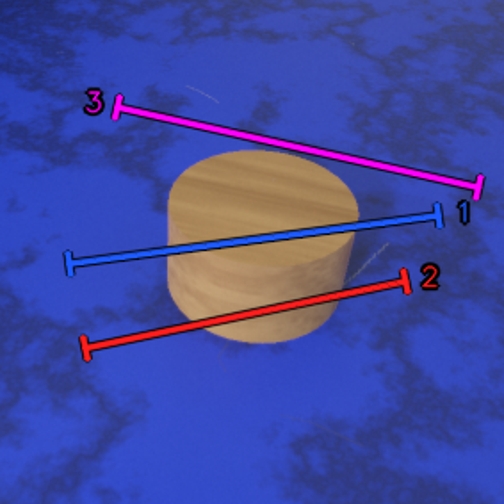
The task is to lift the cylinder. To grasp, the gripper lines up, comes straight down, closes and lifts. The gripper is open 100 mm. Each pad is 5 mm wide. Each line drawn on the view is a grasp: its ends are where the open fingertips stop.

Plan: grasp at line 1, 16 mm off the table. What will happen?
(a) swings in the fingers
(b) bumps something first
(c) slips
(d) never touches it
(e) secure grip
e
